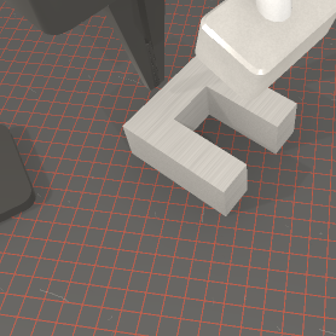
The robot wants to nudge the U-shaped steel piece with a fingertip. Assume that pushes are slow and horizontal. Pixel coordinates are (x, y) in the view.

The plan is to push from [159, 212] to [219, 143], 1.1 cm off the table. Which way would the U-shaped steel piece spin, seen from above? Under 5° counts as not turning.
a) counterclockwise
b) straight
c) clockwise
a
